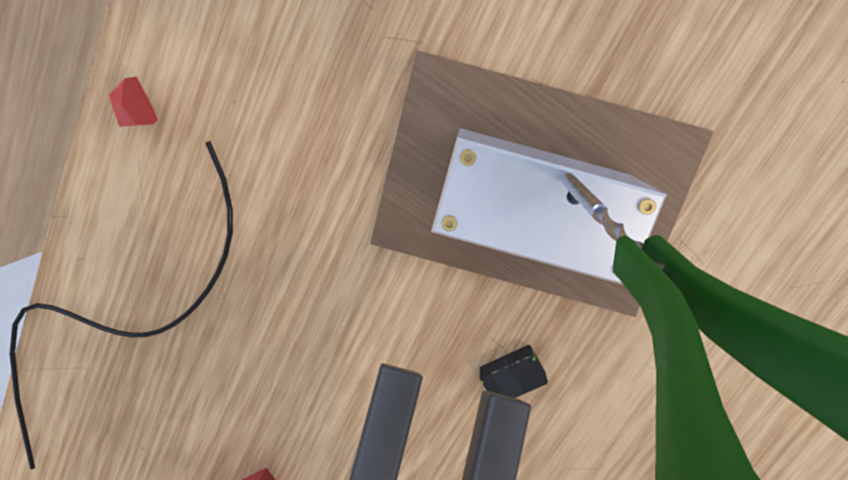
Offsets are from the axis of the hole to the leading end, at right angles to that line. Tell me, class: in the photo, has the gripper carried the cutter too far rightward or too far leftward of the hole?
It has carried it too far leftward.

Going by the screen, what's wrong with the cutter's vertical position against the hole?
It's high

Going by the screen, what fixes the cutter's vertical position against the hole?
Bring it lower

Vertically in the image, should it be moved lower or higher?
Lower

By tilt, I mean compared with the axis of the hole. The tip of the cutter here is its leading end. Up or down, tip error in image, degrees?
Up 7°

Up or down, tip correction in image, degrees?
Down 7°

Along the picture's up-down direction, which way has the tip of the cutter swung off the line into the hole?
Upward

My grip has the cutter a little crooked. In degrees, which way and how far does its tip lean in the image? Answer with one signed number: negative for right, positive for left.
6°

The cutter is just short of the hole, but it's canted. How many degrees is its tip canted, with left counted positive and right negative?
+6°
